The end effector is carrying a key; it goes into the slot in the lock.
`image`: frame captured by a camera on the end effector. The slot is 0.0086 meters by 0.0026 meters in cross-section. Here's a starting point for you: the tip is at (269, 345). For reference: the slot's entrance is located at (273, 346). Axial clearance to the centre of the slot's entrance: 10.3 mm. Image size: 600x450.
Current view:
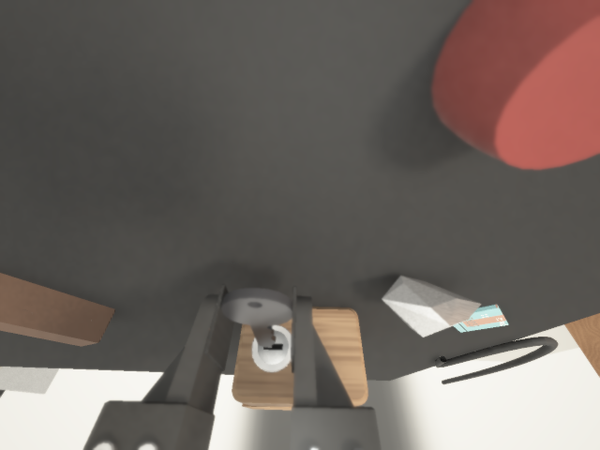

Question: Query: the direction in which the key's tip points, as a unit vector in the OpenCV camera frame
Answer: [-0.01, 0.67, 0.75]
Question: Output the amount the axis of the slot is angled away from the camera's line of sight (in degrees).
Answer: 13°
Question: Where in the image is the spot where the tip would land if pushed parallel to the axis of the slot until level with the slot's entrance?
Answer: (271, 350)
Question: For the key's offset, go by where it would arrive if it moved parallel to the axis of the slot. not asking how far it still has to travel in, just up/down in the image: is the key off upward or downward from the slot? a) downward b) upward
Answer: a
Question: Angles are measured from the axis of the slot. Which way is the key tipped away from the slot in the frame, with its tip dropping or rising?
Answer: dropping
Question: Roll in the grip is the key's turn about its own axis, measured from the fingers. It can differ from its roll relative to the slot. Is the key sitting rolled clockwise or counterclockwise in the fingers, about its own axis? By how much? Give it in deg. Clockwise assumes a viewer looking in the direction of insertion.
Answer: 0°
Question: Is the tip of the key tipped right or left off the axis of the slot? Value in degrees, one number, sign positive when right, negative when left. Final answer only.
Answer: 0
